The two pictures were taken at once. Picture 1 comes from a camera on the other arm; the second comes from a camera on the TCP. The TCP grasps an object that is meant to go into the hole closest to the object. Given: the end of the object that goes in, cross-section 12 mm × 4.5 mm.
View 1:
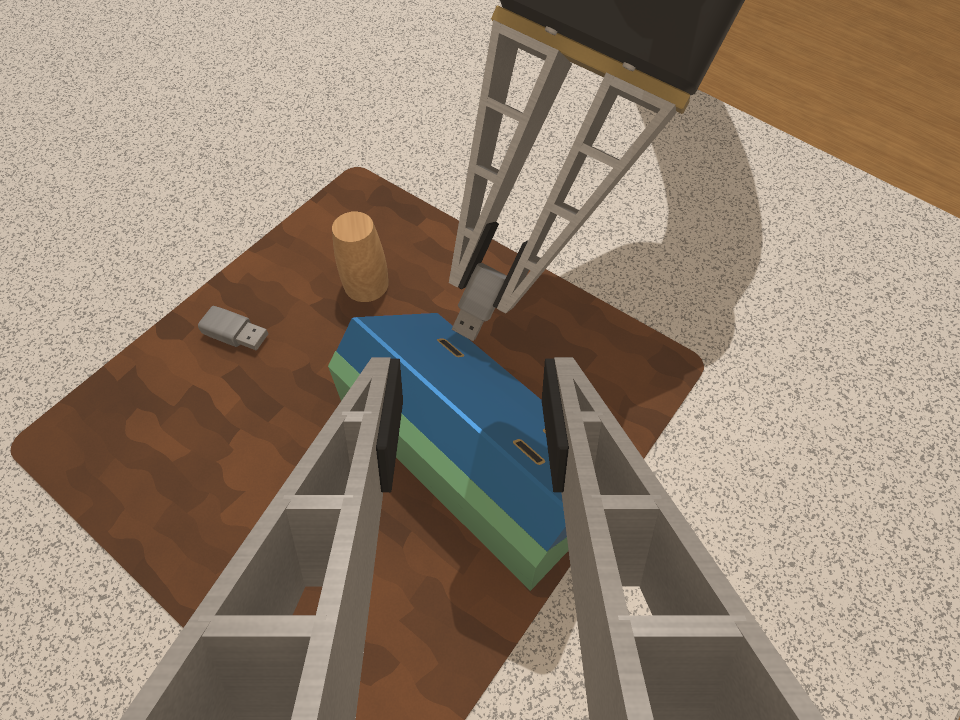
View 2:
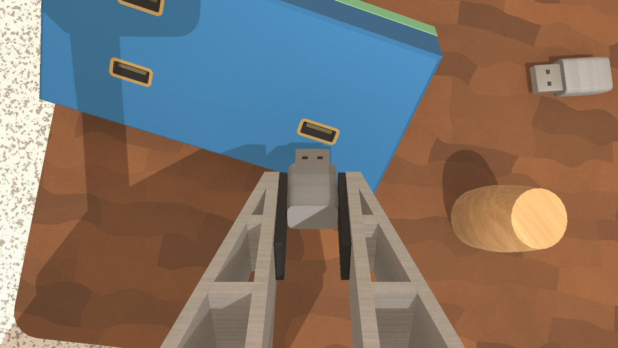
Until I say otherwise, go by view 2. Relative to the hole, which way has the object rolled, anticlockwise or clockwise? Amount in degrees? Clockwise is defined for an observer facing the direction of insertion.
18° anticlockwise
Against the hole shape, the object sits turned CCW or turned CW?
CCW
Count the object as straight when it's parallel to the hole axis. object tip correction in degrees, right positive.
4
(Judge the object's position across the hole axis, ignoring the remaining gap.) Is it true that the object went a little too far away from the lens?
Yes
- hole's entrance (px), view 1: [450, 347]
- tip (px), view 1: [463, 334]
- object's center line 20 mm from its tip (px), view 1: [480, 298]
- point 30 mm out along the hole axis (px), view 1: [479, 295]
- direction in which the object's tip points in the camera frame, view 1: [-0.41, 0.84, 0.36]
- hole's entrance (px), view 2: [318, 131]
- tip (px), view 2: [312, 153]
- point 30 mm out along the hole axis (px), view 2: [312, 180]
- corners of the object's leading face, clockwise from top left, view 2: [295, 148], [329, 148], [329, 158], [295, 158]
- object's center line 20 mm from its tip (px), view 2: [312, 188]
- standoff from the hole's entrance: 7.5 mm
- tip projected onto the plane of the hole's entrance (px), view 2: [314, 142]
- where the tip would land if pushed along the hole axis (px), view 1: [456, 347]
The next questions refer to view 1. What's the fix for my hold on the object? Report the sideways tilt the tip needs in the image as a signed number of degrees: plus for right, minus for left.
-4°
